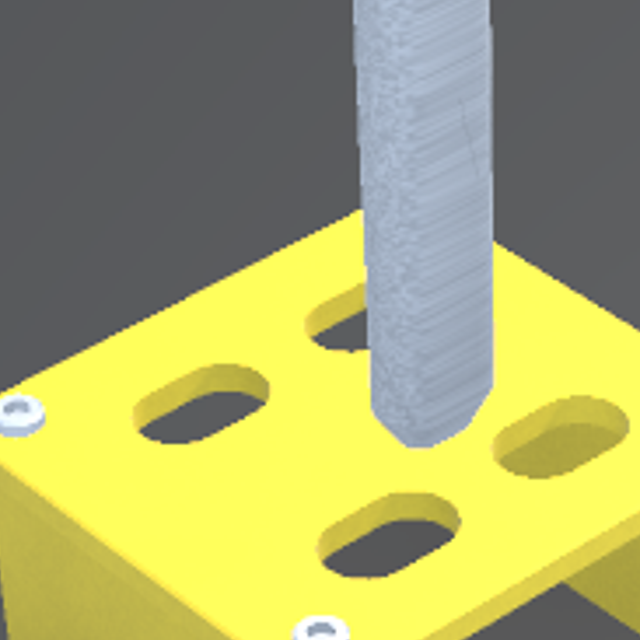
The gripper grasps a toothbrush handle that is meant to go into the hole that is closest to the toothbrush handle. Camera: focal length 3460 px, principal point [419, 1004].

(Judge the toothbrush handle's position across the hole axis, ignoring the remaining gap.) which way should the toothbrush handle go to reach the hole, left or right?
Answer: left
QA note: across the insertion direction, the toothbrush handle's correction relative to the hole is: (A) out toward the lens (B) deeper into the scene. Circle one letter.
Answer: A
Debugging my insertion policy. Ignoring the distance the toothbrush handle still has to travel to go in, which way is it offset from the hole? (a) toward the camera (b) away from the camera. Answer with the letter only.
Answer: b
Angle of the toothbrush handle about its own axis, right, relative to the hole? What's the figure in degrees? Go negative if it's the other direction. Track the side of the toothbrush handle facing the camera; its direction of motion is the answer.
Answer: -0.7
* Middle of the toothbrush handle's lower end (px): [433, 428]
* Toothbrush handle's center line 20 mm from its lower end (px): [429, 252]
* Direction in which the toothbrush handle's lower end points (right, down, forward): [0.03, 0.70, 0.72]
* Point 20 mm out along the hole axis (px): [382, 367]
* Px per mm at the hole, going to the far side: 6.4
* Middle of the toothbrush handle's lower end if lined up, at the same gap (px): [385, 442]
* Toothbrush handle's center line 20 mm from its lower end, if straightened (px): [430, 253]
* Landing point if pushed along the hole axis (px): [435, 520]
